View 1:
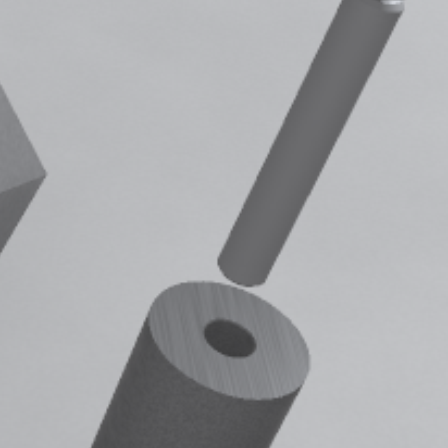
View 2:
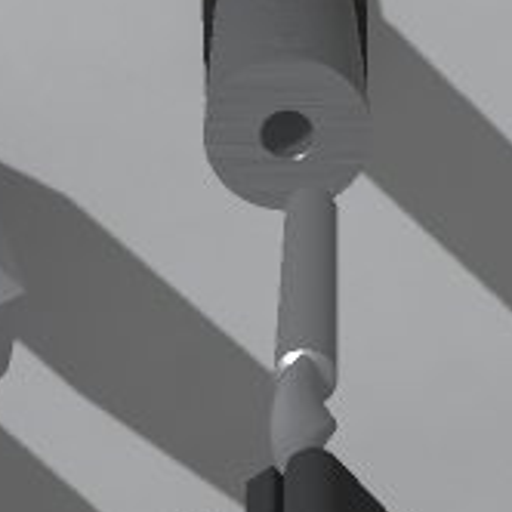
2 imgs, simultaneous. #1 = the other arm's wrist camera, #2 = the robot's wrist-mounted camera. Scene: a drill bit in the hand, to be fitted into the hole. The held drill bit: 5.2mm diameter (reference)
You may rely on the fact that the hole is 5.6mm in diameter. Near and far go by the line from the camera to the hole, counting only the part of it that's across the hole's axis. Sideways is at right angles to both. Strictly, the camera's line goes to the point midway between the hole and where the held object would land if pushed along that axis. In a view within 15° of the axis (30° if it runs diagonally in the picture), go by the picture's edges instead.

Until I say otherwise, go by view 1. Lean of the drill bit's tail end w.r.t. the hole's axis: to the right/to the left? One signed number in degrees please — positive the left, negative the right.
-1
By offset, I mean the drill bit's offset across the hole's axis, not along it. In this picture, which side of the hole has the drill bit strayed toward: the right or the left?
It has strayed toward the left.
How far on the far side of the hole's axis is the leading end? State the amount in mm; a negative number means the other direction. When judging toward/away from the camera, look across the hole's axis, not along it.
-3
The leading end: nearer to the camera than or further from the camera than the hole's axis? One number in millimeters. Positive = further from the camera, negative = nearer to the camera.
-3
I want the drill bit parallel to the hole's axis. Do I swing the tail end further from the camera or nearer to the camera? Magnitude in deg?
Nearer, 3°
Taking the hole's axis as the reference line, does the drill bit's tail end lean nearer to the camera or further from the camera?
Further
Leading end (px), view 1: (239, 273)
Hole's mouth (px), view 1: (229, 338)
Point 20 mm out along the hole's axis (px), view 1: (298, 193)
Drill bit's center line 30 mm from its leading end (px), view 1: (365, 19)
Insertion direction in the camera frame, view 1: [-0.22, 0.74, 0.64]
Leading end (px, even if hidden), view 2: (311, 208)
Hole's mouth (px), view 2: (287, 135)
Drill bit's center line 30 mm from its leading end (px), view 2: (305, 362)
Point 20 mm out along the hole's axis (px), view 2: (289, 224)
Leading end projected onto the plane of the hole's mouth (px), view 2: (309, 161)
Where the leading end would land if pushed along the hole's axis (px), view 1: (204, 348)
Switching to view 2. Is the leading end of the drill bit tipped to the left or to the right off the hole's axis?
Right
